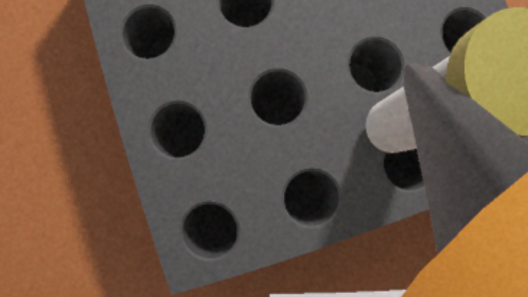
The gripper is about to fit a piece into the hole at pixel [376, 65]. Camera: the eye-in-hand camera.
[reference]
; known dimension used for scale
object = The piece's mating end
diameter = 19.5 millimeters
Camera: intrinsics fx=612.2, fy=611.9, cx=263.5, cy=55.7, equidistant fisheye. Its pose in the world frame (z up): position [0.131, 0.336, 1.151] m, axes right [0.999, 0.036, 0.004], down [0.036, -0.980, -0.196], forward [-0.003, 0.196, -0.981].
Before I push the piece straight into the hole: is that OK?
Not yet. Shift the piece 3.8 mm left and 23.7 mm up in the image. Then push it straight in.

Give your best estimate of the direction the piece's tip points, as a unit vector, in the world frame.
[0.00, 0.00, -1.00]

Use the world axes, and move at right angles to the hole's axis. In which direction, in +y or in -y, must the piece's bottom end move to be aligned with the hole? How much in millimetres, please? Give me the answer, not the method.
+y, 23.5 mm

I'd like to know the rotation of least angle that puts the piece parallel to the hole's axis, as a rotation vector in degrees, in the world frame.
[0, 0, 0]

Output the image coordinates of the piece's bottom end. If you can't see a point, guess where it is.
(391, 125)

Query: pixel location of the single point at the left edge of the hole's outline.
(349, 65)

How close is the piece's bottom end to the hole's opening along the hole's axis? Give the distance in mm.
Can't tell exactly when looking along the axis: probably 0 to 23 mm. A look from the side would help.

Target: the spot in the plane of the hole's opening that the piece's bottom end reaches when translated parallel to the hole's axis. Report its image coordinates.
(387, 127)
